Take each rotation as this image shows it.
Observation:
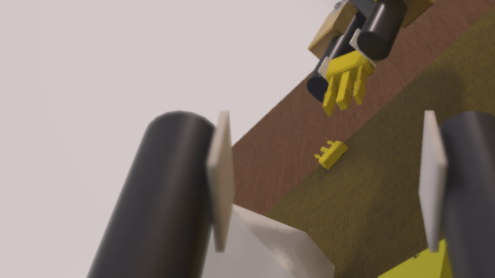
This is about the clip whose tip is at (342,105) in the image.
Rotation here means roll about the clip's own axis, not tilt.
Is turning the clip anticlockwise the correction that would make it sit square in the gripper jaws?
Yes
